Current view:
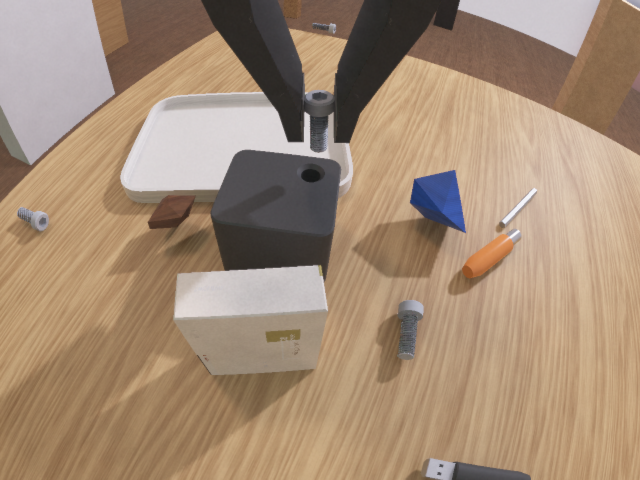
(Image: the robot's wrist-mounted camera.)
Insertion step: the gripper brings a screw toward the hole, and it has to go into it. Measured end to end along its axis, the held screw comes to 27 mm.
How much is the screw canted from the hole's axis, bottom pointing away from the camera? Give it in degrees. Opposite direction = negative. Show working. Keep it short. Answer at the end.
If it were straight, the screw would be seen about 52° from end-on
It's seen about 50° from end-on
Its top leans 52 - 50 = 2° towards the camera, so its bottom points away from the camera
Final answer: 2
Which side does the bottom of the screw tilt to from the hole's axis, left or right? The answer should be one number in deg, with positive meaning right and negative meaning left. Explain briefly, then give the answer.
Bottom at x=318, y=147
20 mm back along its center line: x=319, y=110
If it were straight, that would be at x=322, y=110
The difference has a component of 2.9 px left
At about 2.42 px/mm, that's 2.9 / 2.42 = 1.2 mm
Its top leans asin(1.2 / 20) = 3° that way, so its bottom points right
Final answer: 3
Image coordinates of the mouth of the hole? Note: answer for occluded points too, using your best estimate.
x=310, y=172
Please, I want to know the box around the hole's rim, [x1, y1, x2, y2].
[300, 166, 320, 179]
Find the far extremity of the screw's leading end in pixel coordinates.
x=319, y=142
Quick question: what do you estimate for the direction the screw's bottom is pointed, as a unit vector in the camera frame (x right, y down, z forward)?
[-0.01, 0.59, 0.81]
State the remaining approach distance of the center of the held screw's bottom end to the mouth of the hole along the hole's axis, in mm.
14.3 mm
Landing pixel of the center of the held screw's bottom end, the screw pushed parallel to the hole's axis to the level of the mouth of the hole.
x=316, y=170
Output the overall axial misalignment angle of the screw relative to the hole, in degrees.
4
